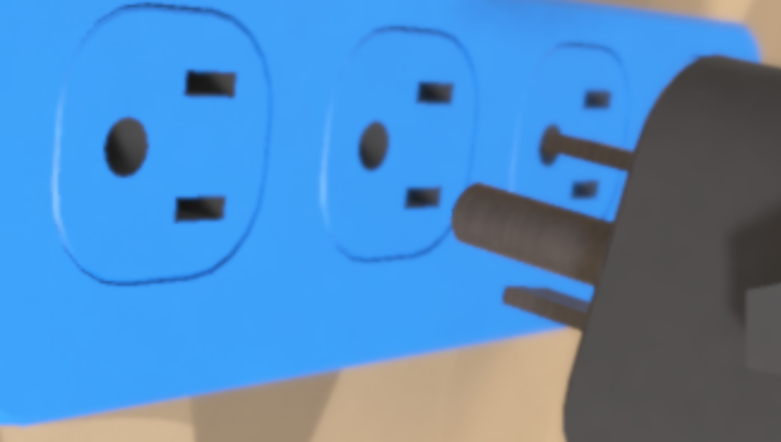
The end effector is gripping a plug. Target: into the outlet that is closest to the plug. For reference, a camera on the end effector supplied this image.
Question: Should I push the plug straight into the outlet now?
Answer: Not yet. Swing the plug's rear end 6° toward the top of the picture, pivoting on its tip. Twist it 5° counterclockwise, as seen from its rear end. Move the plug 1 mm toward the top of the picture and 3 mm to the far side. Then guide it straight in.
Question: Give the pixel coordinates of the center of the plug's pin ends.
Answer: [508, 215]
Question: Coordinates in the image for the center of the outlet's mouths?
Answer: [169, 147]
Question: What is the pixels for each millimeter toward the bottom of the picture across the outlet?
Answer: 10.1
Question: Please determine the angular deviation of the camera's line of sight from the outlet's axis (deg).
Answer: 45°
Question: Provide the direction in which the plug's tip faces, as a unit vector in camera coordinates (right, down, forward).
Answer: [-0.70, -0.30, 0.65]
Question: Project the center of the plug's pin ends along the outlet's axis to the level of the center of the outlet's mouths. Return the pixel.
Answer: [145, 149]
